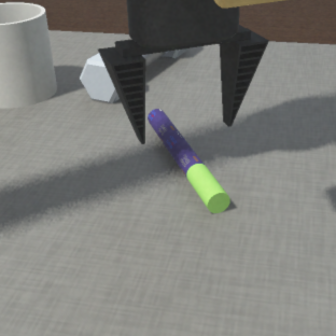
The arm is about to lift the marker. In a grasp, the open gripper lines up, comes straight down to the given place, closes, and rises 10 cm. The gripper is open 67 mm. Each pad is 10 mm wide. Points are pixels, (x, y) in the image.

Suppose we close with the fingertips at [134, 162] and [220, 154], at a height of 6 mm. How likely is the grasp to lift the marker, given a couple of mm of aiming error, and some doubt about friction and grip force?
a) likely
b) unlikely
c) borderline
a
